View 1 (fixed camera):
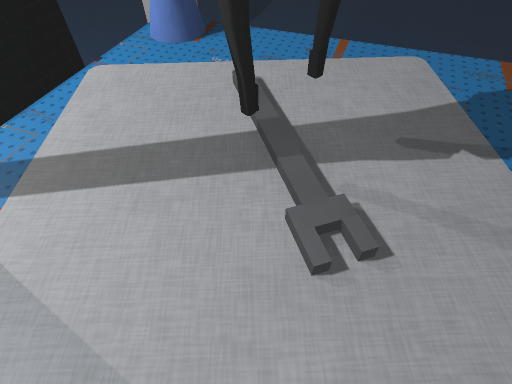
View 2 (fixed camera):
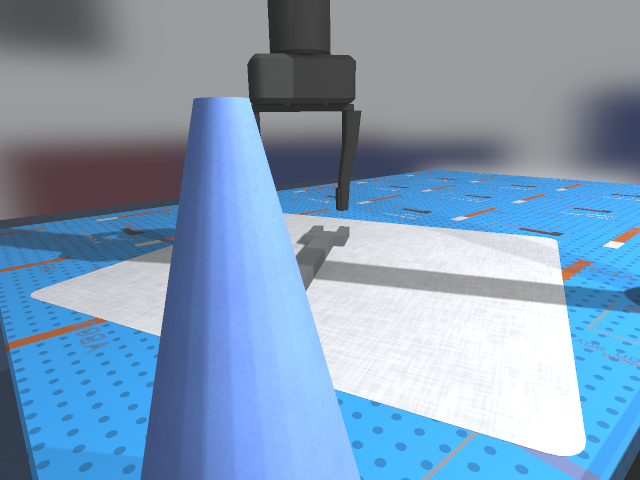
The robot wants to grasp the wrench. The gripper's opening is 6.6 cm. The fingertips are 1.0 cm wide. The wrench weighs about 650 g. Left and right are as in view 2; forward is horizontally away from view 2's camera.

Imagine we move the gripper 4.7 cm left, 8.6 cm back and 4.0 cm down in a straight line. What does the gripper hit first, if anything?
Nothing
